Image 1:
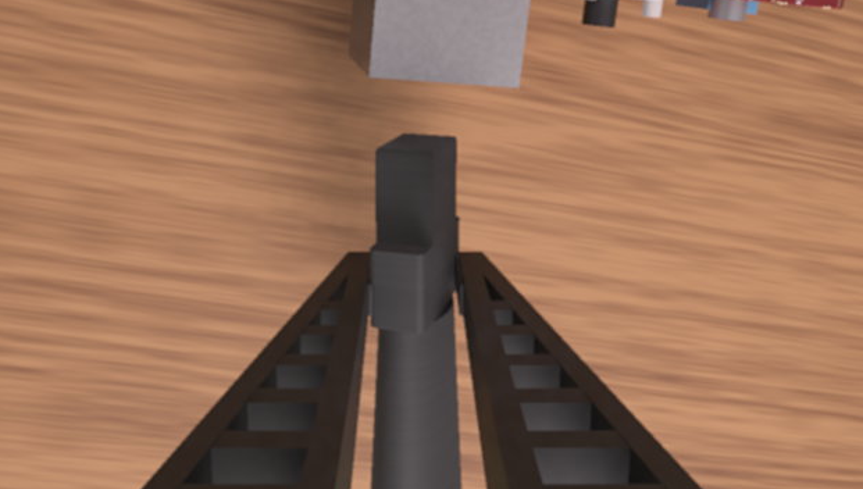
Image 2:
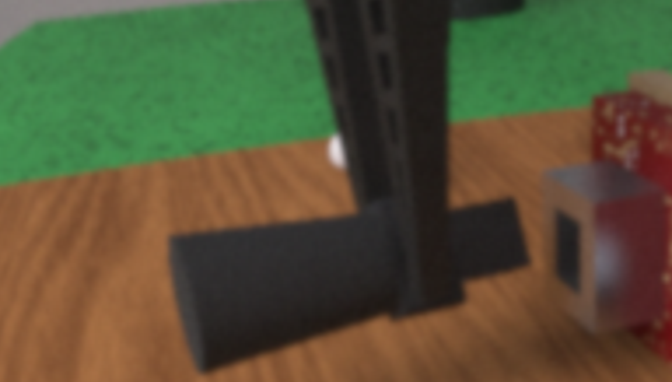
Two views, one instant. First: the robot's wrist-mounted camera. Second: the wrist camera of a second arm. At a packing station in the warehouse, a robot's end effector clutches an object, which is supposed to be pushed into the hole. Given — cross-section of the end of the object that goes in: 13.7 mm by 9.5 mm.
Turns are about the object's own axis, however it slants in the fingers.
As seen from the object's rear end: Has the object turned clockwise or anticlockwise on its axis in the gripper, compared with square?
Anticlockwise
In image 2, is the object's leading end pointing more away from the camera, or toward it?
Away
